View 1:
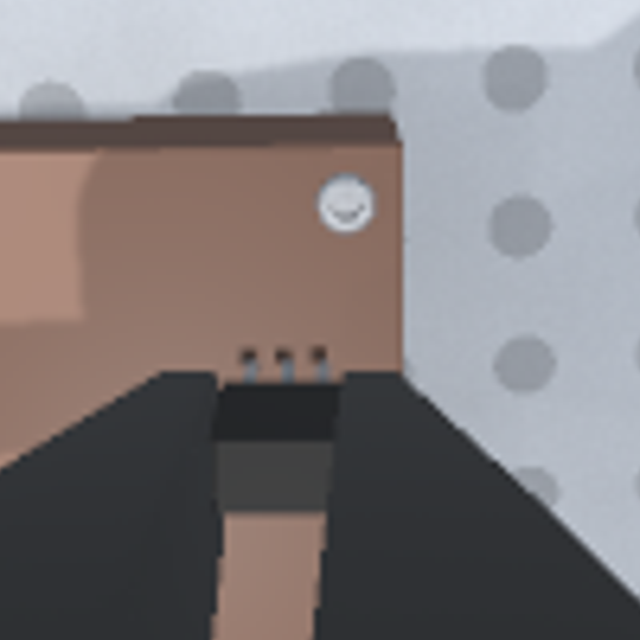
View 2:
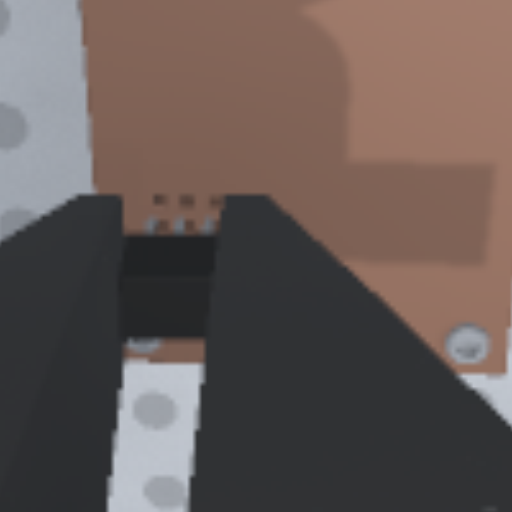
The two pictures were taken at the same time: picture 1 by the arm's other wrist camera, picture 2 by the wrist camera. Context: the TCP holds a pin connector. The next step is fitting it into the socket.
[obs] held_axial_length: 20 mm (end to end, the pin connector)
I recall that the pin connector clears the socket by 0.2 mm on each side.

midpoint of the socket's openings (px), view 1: (283, 373)
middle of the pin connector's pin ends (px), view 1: (288, 383)
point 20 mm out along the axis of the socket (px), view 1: (286, 452)
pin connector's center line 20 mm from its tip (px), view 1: (276, 477)
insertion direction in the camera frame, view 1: [-0.07, -0.41, 0.91]
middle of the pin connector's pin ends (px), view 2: (180, 233)
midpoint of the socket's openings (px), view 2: (188, 214)
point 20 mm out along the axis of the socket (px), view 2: (167, 296)
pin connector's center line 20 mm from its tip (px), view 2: (171, 311)
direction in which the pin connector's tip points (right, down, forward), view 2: [0.00, -0.46, 0.89]
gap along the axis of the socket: 4 mm
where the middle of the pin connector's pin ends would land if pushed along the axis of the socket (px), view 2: (184, 217)
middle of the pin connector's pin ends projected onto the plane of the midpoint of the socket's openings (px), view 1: (288, 368)
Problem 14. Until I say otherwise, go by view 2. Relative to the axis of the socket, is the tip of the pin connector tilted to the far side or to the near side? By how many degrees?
far side, 4°
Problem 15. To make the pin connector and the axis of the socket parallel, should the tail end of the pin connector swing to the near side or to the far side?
far side
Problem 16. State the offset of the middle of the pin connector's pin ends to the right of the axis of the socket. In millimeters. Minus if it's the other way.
0
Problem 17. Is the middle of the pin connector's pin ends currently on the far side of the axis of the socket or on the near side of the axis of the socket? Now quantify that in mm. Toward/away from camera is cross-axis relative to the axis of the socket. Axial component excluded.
far side, 1 mm
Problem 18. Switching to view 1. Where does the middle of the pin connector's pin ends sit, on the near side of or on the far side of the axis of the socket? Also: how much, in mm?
0 mm
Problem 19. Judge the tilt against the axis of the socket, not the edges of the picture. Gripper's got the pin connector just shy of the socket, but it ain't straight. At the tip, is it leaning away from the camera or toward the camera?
Toward
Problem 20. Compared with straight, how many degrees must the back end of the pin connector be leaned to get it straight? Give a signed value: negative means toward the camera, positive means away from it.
-3°
